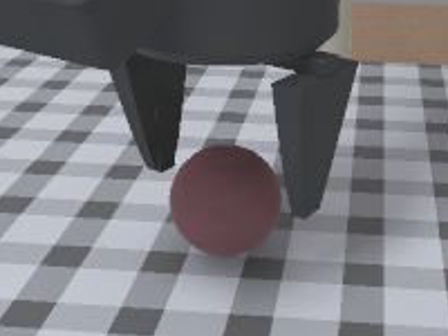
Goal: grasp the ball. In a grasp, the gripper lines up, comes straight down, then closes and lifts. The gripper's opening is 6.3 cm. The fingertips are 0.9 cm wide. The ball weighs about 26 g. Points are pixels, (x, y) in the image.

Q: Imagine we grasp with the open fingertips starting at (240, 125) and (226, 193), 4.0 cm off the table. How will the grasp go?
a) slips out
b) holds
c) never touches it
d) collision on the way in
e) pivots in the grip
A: a
